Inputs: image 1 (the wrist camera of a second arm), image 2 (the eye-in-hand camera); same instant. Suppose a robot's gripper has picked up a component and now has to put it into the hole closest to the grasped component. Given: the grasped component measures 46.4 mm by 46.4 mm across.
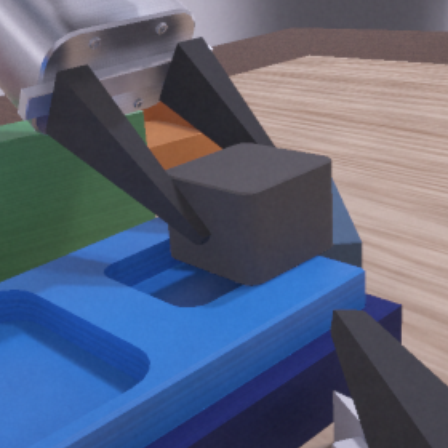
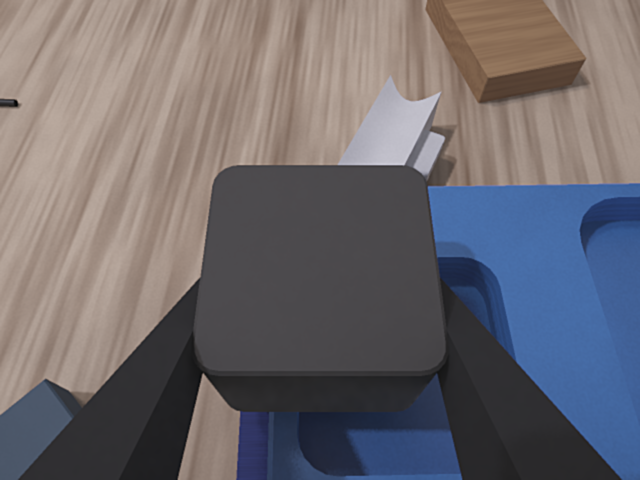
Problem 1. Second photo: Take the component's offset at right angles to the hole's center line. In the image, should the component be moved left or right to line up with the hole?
Right

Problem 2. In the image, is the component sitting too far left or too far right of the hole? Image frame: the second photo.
Left

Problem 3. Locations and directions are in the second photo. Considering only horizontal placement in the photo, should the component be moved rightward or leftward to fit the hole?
It should be moved rightward.

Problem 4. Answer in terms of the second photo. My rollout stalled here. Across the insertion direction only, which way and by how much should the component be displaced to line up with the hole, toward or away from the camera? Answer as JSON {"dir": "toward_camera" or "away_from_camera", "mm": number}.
{"dir": "toward_camera", "mm": 3.7}

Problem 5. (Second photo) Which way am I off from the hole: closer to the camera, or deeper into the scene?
Deeper into the scene.
